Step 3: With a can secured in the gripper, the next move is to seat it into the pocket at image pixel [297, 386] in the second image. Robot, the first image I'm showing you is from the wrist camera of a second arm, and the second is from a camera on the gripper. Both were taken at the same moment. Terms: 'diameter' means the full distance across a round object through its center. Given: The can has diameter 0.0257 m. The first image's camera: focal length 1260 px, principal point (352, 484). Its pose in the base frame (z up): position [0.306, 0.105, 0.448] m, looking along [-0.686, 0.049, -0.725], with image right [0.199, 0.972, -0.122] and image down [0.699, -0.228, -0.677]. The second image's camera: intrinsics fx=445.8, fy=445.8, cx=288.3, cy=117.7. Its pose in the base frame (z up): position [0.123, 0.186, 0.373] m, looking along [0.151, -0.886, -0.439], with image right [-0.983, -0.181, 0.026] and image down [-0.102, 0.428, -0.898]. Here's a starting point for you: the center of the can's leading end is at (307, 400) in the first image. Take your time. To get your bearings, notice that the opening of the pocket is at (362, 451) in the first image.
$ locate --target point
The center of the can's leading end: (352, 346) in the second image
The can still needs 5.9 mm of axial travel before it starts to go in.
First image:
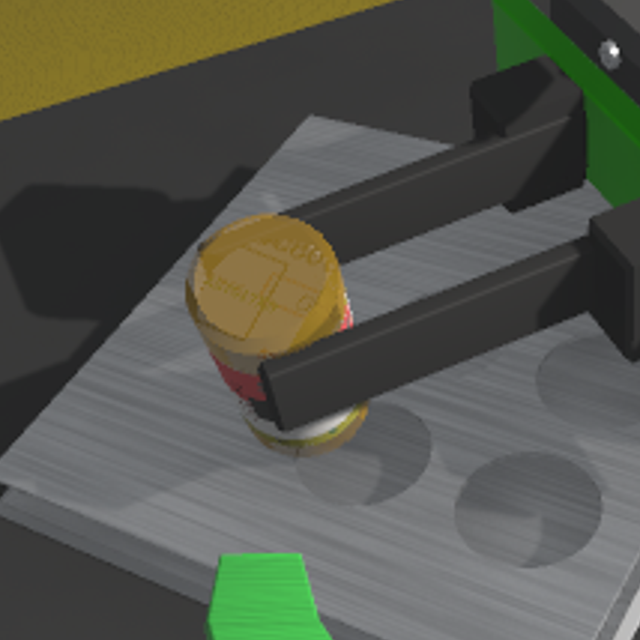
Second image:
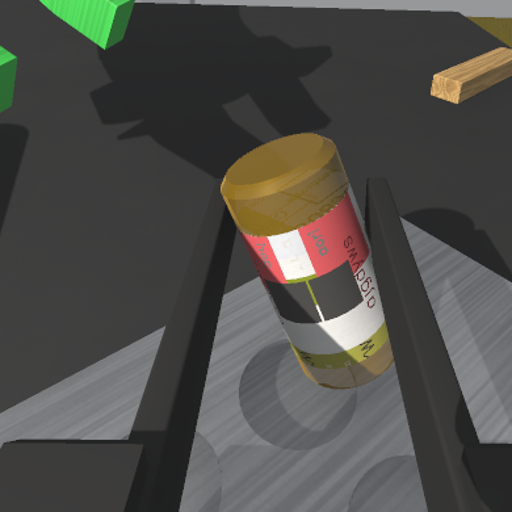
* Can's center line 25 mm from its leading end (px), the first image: (286, 347)
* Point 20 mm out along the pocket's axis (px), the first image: (346, 382)
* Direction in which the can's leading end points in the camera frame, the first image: [0.11, 0.32, 0.94]
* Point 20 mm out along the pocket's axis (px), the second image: (297, 323)
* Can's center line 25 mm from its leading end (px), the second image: (317, 261)
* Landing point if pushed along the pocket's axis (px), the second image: (351, 363)
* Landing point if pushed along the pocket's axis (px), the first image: (312, 420)
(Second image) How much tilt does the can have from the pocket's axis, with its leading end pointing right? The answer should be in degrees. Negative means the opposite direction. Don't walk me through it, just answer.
+20
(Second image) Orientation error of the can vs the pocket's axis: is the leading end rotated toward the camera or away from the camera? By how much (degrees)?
Toward, 4 deg
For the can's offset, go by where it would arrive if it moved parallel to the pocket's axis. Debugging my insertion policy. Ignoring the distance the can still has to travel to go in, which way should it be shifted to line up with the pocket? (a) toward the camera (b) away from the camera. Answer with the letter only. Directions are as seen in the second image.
a
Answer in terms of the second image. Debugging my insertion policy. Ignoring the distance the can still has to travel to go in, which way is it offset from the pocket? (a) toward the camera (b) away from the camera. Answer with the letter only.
b
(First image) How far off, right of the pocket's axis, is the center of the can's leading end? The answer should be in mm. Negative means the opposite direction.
-8.3
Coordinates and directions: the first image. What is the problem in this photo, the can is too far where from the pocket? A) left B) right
A
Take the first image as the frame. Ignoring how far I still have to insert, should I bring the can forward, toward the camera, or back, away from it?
I should bring it forward.
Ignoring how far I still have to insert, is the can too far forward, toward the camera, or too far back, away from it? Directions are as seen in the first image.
It's too far back.
